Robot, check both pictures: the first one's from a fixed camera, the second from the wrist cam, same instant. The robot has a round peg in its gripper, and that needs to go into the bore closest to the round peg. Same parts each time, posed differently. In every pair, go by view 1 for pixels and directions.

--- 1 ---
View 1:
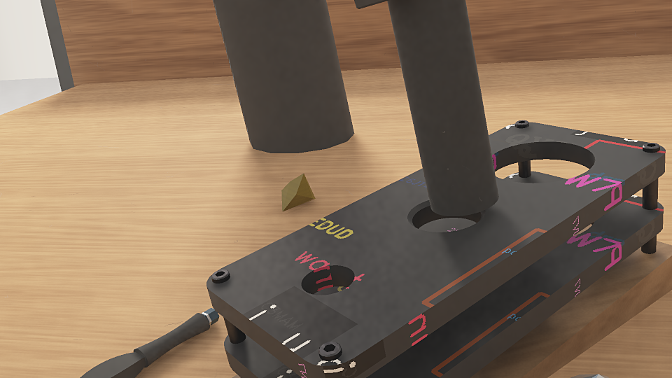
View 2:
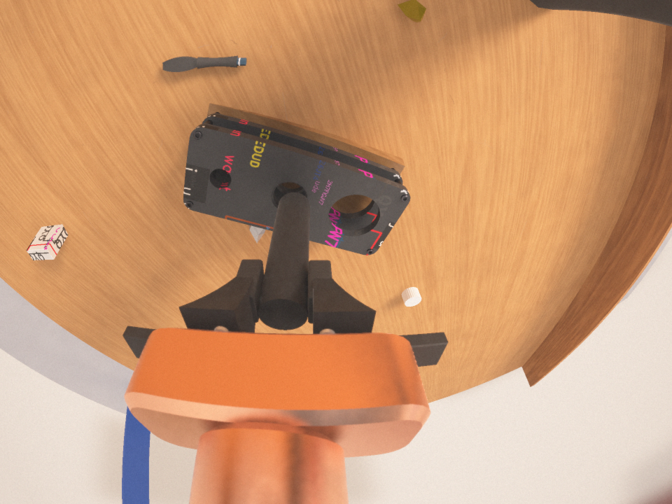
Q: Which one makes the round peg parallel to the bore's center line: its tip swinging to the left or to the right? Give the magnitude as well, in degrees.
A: 5° left
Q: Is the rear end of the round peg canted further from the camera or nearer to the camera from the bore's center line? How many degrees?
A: 2° further
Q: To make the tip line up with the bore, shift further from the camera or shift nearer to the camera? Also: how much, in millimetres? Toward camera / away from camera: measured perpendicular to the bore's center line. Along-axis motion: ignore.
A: 0.9 mm nearer
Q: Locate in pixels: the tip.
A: [464, 201]

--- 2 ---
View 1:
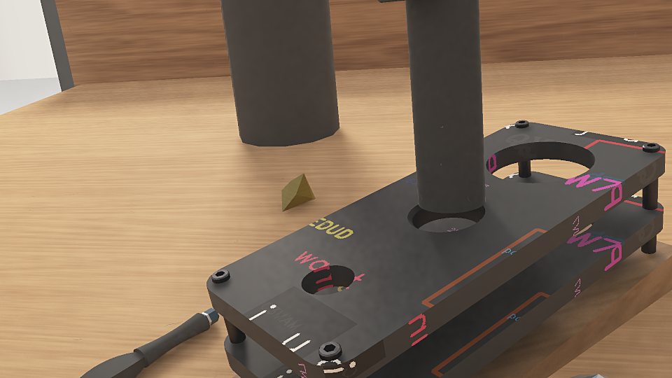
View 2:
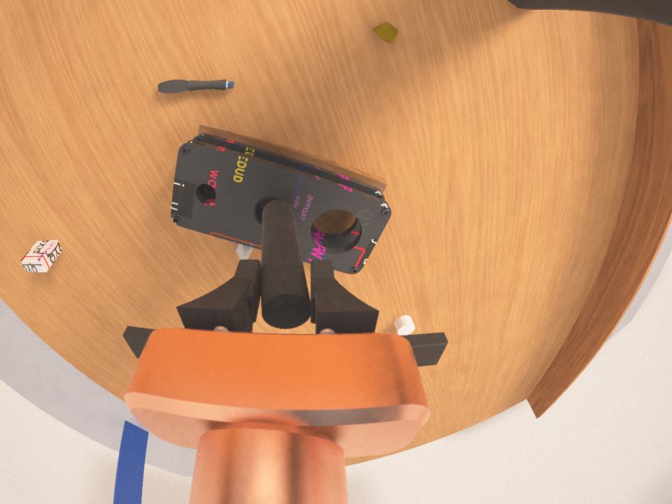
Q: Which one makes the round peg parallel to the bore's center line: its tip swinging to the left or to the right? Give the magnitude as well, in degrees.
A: 3° right
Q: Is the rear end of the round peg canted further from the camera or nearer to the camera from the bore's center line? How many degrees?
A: 7° further
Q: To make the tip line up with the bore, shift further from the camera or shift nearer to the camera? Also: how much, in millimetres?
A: 4.4 mm nearer
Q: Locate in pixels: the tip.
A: [451, 202]
